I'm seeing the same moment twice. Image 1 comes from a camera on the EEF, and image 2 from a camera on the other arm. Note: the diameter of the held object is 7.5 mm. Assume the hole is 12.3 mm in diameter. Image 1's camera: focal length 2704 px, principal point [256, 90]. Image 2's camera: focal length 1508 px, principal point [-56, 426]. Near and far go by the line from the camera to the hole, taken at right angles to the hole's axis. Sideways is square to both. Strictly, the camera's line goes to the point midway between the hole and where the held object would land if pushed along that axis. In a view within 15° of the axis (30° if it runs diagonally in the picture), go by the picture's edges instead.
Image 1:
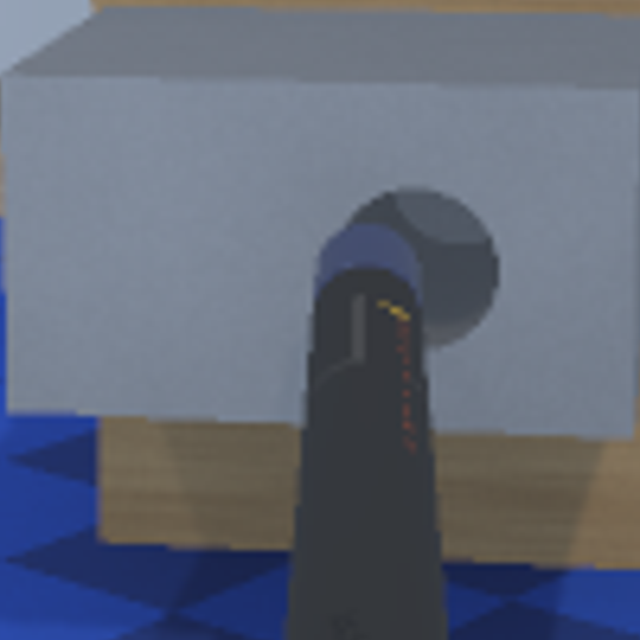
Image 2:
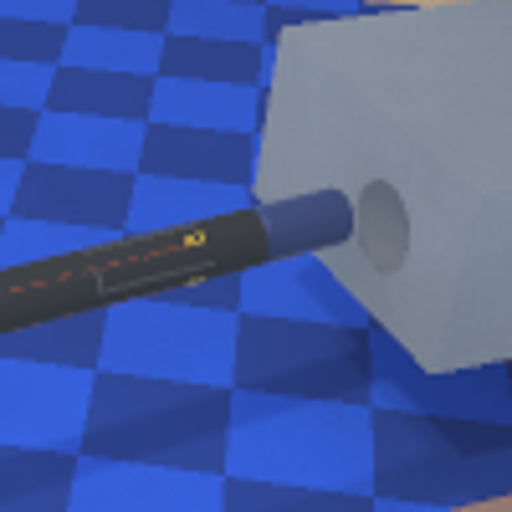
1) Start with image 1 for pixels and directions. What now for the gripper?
Swing the held object's back end 6° left and 4° to the far side, pivoting on its leading end. Shift the held object 3.1 mm right. Then guide it straight in.
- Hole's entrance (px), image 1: [415, 269]
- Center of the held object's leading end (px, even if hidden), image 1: [367, 270]
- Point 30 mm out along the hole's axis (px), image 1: [362, 383]
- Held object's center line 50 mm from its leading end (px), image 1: [366, 482]
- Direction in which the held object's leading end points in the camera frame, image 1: [0.04, -0.16, 0.99]
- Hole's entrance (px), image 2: [382, 227]
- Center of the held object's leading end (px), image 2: [340, 214]
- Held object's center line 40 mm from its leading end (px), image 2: [73, 283]
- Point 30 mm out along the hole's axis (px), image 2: [171, 264]
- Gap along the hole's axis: 4.5 mm
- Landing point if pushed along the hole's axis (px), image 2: [371, 209]
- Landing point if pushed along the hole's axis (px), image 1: [375, 256]
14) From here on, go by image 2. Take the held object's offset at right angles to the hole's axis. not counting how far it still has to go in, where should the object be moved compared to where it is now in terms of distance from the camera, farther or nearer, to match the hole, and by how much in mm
nearer, 1.9 mm
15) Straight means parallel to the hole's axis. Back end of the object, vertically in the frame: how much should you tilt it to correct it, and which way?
4°, up
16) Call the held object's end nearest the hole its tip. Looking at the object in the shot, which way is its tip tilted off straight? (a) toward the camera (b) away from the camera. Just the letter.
b
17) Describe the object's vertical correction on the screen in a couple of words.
Move it down
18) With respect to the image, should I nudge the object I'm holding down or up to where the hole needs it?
down
